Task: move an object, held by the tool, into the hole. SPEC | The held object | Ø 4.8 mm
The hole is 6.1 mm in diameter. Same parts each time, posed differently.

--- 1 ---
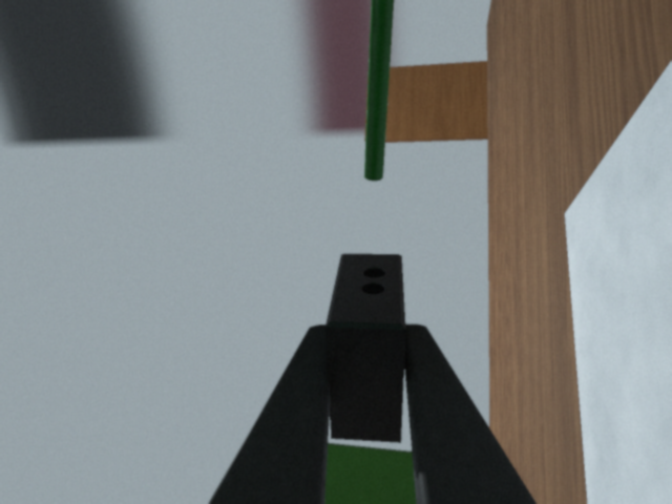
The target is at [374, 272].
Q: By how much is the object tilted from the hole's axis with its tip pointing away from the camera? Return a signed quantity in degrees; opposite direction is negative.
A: +2
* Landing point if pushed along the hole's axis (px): [373, 279]
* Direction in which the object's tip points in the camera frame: [-0.01, 0.88, 0.47]
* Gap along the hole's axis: 28.5 mm

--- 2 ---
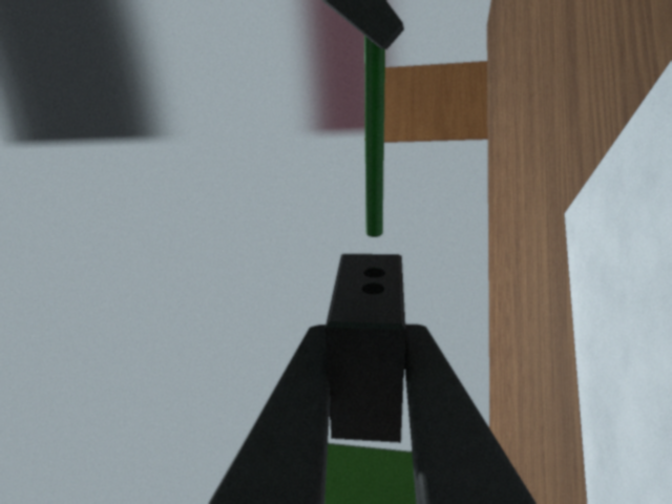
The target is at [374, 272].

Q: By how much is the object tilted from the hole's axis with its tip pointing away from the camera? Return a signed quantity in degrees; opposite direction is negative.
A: 0
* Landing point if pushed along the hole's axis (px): [374, 272]
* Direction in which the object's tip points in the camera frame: [0.03, 0.90, 0.44]
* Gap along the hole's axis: 11.7 mm
